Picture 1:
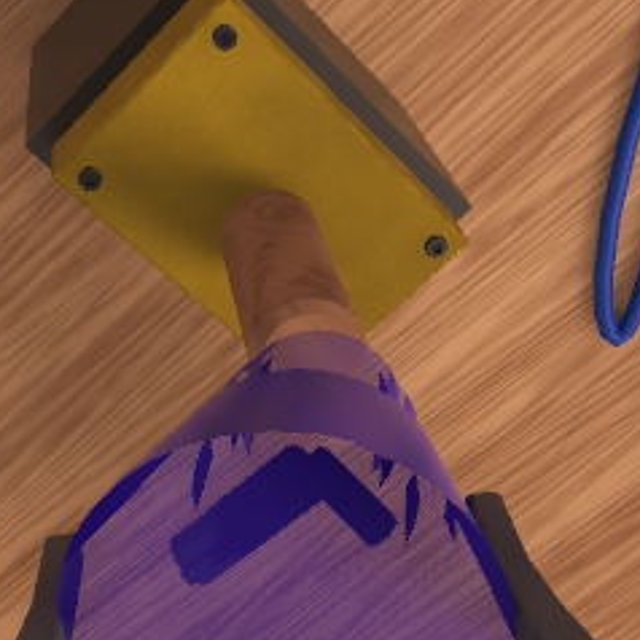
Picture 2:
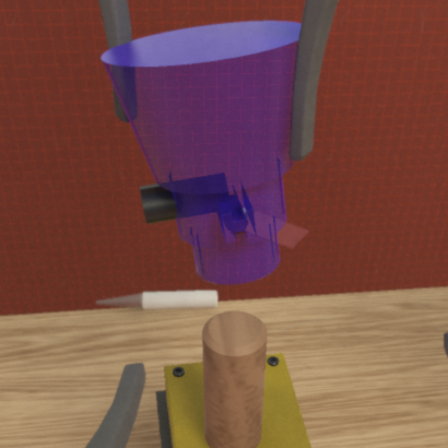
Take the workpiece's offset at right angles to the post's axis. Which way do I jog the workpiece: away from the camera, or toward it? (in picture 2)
toward
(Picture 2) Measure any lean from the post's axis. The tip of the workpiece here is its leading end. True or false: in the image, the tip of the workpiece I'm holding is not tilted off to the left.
True
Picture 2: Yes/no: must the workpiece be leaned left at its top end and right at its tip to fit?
no
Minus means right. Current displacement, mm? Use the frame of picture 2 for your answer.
-0.6 mm
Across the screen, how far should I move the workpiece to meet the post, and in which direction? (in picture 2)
0.6 mm to the left
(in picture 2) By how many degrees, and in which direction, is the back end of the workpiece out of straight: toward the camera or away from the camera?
11.9°, away from the camera
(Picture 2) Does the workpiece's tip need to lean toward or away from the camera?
It needs to lean away from the camera.
